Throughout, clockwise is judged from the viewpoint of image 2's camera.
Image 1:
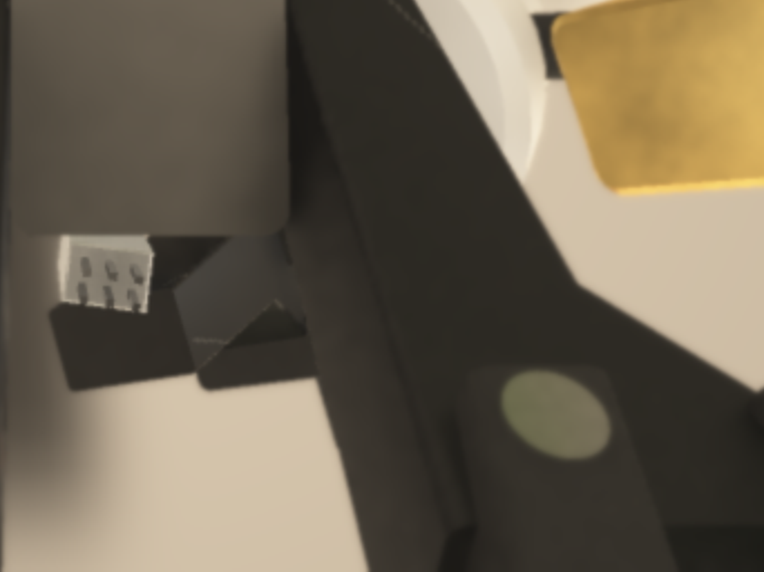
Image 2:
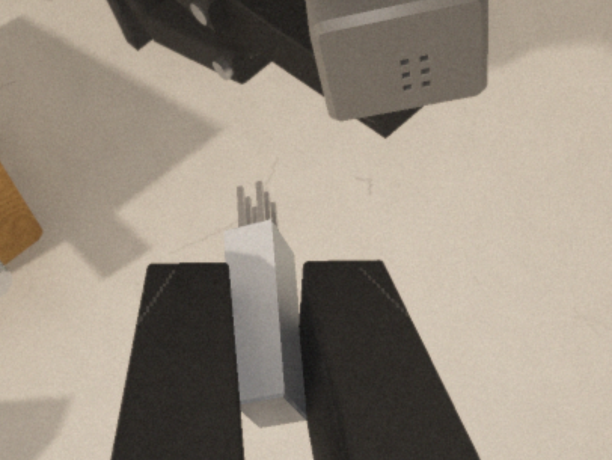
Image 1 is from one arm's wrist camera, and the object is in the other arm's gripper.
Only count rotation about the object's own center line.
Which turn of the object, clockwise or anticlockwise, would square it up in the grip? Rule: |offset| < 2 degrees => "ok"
Clockwise
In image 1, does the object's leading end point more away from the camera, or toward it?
Toward
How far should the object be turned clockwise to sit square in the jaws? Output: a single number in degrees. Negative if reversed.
+24
